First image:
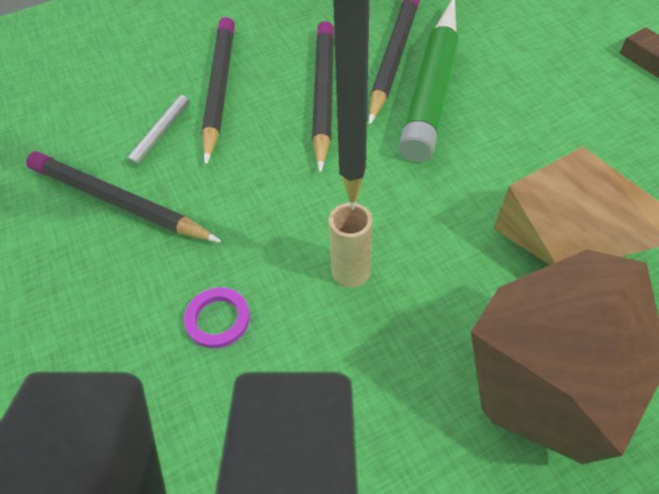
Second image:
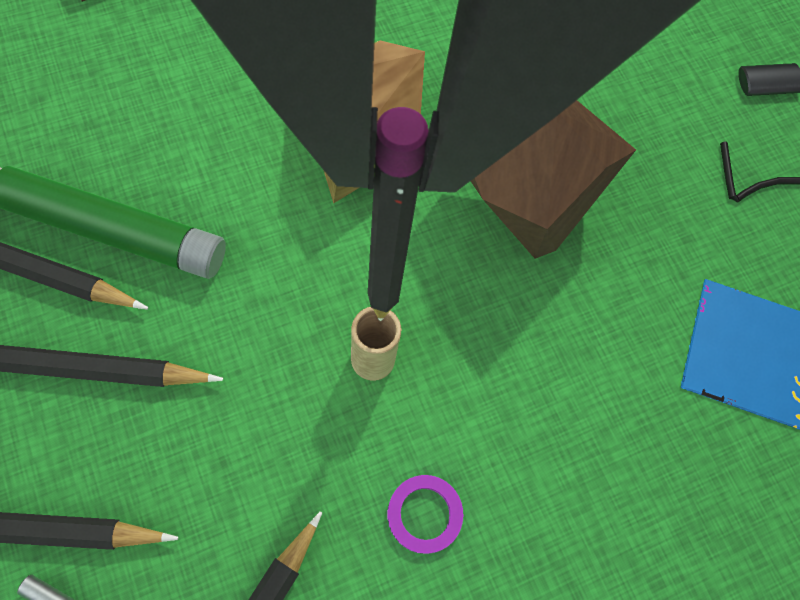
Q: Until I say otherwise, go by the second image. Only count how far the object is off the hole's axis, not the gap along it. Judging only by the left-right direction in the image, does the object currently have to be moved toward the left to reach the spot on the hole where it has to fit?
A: Yes
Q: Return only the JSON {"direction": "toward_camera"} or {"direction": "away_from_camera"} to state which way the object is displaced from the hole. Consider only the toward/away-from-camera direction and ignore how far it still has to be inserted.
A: {"direction": "away_from_camera"}
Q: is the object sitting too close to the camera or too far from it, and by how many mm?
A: too far from the camera, 1.1 mm
